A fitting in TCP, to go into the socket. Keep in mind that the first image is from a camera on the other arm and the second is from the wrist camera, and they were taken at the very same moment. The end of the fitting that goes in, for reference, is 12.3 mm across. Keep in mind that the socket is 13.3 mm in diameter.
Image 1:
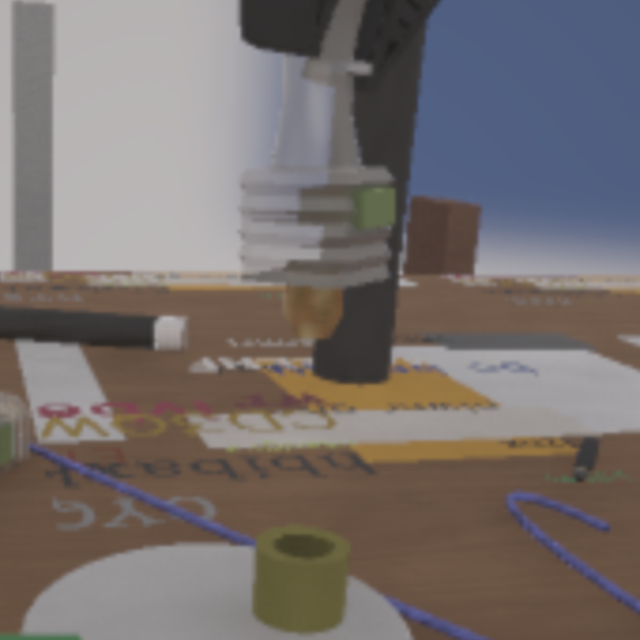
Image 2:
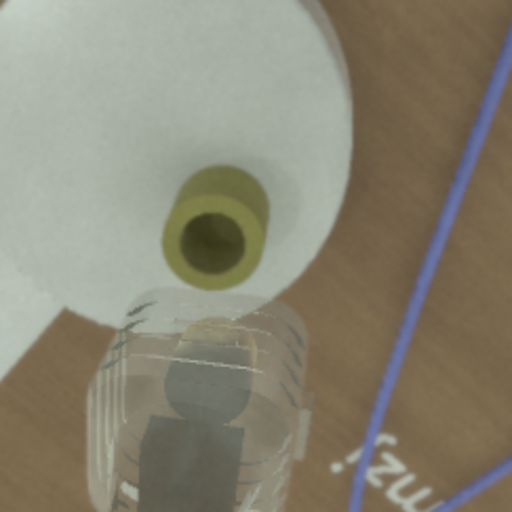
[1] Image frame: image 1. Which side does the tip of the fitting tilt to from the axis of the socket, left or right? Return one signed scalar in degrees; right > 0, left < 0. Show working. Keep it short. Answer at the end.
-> Tip at (313, 335)
50 mm back along its center line: (316, 93)
If it were straight, that would be at (331, 93)
The difference has a component of 14.1 px left
At about 4.94 px/mm, that's 14.1 / 4.94 = 2.9 mm
Its rear end leans asin(2.9 / 50) = 3° that way, so its tip points right
Answer: 3
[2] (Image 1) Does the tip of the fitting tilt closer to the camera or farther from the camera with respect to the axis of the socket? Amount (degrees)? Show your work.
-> If it were straight, the fitting would be seen about 78° from end-on
It's seen about 79° from end-on
Its rear end leans 79 - 78 = 1° farther from the camera, so its tip points closer to the camera
Answer: 1° closer
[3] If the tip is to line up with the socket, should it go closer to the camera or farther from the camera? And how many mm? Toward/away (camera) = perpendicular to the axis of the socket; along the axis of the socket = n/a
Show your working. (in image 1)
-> Image 1: tip at (313, 335), socket at (302, 544)
Image 2: tip at (221, 339), socket at (212, 244)
Let g be the gap along the axis, d the offset away from image 1's camera, and s the offset to the right in image 1
s ≈ -1.1 mm
In image 1 it looks 44.6 mm out along the axis: 0.91 g + 0.4 d = 44.6
In image 2 it looks 13.4 mm out along the axis: 0.43 g - 0.62 d + 0.66 s = 13.4
Solving: g = 45.2 mm, d = 8.6 mm
Answer: 8.6 mm closer
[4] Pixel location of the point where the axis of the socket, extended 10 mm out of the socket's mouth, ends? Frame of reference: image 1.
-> (306, 501)
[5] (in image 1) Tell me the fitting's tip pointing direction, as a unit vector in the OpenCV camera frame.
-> [0.01, 0.97, 0.24]
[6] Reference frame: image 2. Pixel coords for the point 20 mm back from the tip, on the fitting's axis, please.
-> (201, 406)
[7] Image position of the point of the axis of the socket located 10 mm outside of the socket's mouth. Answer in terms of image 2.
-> (205, 266)
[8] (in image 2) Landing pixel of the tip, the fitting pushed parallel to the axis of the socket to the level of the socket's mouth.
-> (248, 221)
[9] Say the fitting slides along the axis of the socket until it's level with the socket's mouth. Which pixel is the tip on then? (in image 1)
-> (299, 528)
